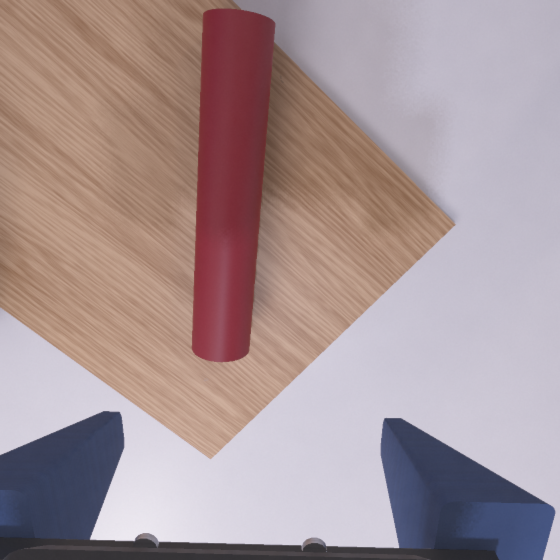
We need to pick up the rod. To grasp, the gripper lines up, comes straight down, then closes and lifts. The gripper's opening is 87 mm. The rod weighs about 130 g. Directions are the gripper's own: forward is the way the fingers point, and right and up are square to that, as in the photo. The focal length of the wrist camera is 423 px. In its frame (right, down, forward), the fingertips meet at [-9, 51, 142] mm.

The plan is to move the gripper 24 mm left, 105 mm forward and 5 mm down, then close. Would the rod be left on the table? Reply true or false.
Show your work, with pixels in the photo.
Open fingertips: [149, 319] and [300, 323]
Their height above the table: 13 mm
Way in: clear.
The fingers overlap it by 20 mm from their tips.
Width at the pads: 33 mm
Once gripped, the pads press on it head-on.
Weight: about 130 g
Center of mass: [229, 203], 69 mm horizontally from the middle of where it's gripped
The pads can hold that.
Answer: false
